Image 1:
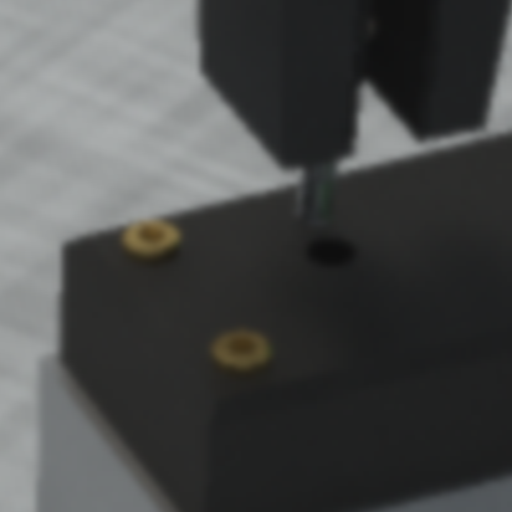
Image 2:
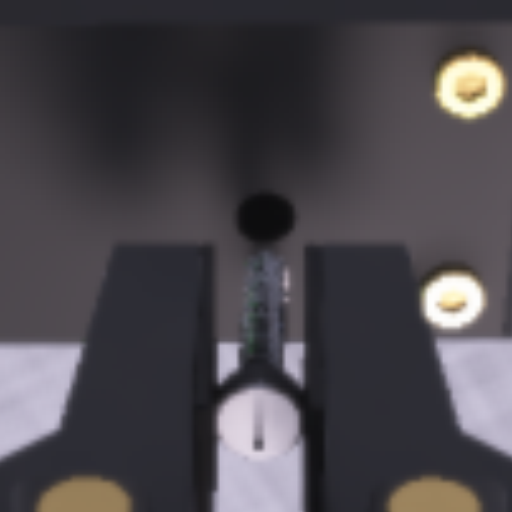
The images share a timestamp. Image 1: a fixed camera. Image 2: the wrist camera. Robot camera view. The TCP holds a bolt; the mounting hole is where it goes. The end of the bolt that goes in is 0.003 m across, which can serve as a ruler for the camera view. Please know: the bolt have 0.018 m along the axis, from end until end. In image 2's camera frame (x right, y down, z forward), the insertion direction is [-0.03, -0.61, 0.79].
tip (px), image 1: (312, 216)
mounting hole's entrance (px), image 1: (331, 251)
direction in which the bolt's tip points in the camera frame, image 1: [-0.10, 0.68, 0.73]
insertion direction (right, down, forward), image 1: [-0.02, 0.71, 0.71]
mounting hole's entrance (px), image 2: (265, 218)
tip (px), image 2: (266, 271)
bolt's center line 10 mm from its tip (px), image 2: (262, 349)
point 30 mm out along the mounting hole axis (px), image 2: (287, 506)
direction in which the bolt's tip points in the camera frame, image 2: [0.03, -0.55, 0.83]
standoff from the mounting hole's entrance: 1 mm
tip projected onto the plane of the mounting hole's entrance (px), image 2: (265, 260)
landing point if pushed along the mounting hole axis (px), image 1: (312, 229)
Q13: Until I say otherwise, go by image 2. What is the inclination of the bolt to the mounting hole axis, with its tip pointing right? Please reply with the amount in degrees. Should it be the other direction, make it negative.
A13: 3
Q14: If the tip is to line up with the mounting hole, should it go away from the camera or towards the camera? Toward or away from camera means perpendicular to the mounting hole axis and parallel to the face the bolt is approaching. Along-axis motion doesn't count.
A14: towards
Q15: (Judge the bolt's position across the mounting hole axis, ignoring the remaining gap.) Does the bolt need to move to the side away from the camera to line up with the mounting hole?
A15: No
